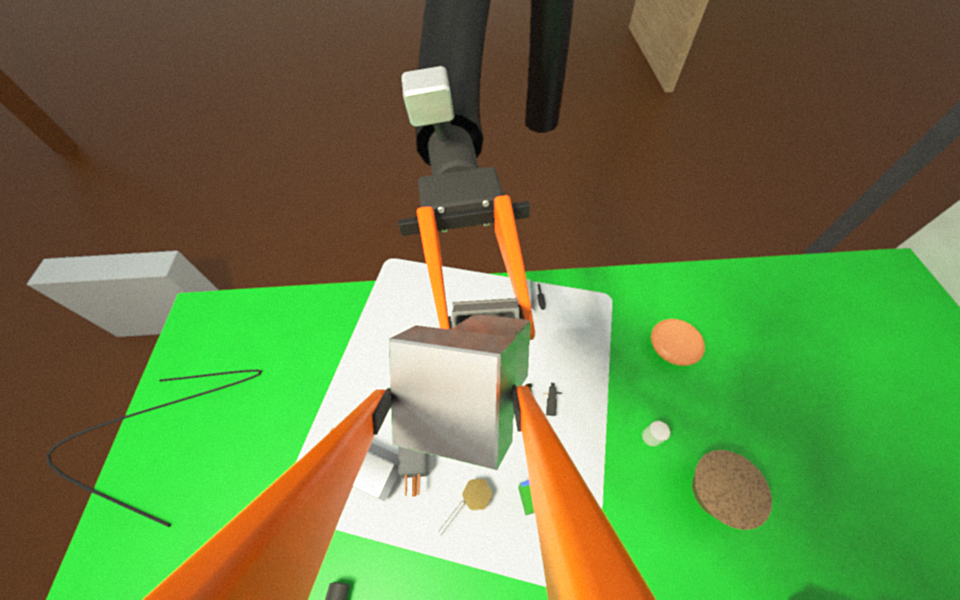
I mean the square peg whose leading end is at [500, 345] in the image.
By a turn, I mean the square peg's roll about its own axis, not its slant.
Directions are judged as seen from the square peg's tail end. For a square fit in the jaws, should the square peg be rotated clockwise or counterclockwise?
counterclockwise
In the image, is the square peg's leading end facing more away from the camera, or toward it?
away
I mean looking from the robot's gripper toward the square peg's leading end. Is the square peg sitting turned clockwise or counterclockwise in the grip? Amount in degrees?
3° clockwise
